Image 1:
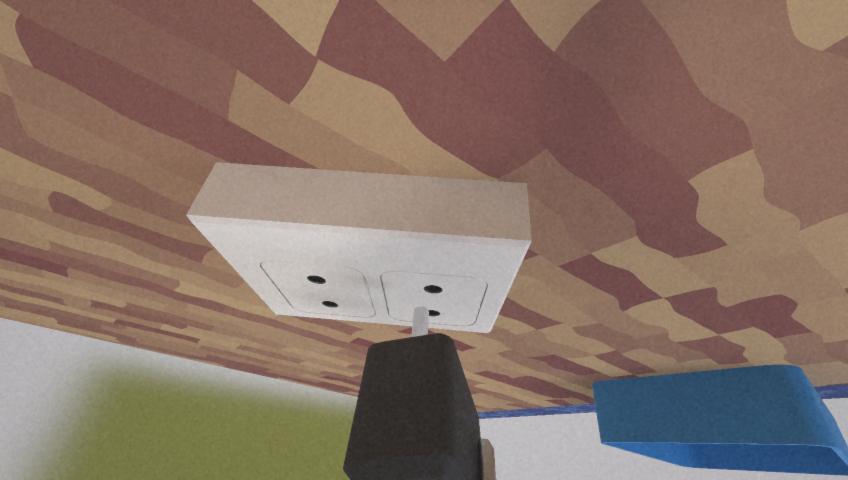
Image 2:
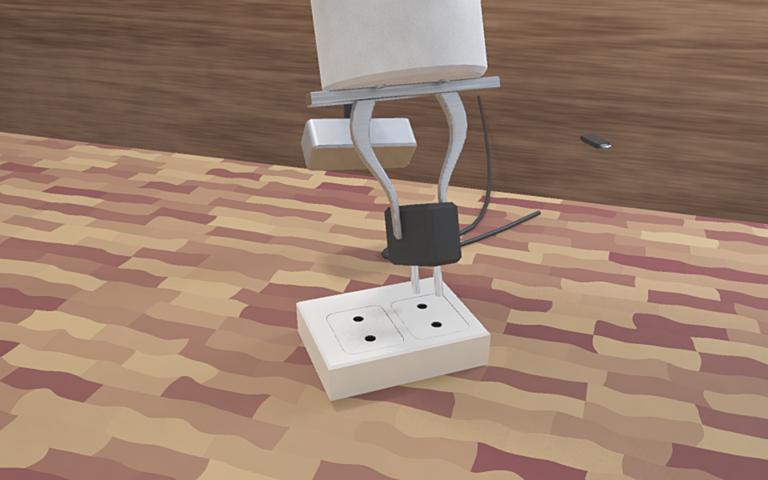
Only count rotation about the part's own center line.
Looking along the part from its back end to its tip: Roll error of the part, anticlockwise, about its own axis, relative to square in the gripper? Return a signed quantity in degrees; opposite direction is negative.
17.1
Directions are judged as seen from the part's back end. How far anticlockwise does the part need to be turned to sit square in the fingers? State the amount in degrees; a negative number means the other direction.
-17.1
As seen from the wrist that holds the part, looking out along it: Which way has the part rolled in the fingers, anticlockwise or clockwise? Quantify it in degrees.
17.1 degrees anticlockwise
